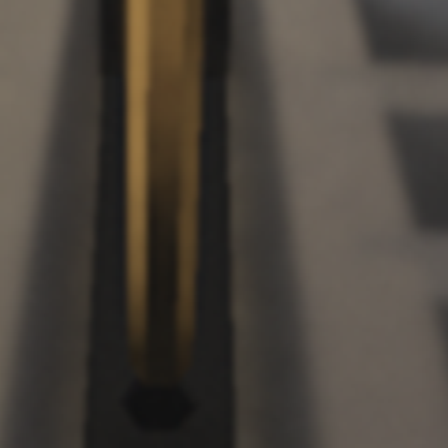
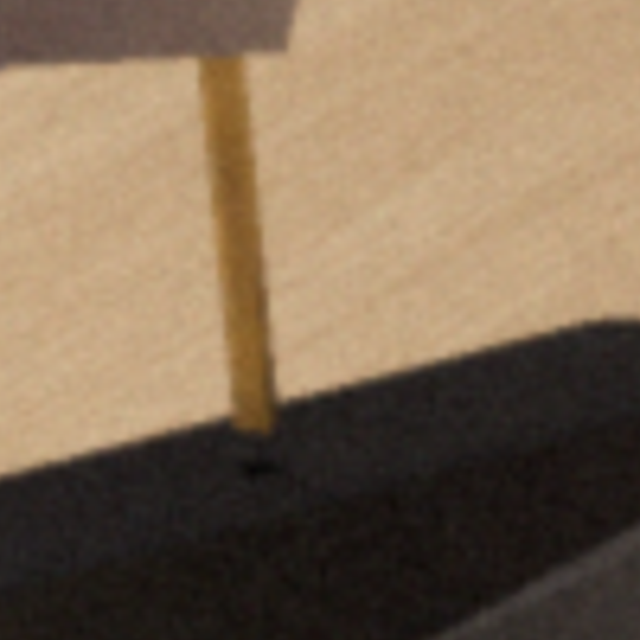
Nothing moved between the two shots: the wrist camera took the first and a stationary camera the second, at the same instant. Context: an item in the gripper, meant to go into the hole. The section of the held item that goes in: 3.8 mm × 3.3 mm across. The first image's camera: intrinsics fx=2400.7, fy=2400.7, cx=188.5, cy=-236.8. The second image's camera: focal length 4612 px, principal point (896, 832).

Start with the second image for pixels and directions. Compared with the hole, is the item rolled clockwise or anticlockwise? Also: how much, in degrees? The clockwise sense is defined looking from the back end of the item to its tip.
0°

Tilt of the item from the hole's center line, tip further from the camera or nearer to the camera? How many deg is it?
0°
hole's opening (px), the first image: (159, 401)
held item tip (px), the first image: (160, 365)
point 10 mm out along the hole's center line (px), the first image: (161, 297)
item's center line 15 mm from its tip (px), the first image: (163, 200)
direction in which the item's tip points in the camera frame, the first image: [-0.02, 0.77, 0.63]
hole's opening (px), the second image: (261, 466)
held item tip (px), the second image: (257, 425)
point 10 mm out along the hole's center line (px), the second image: (249, 352)
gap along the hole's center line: 3.6 mm
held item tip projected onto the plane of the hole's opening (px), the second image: (261, 466)
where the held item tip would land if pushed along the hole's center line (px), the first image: (160, 401)
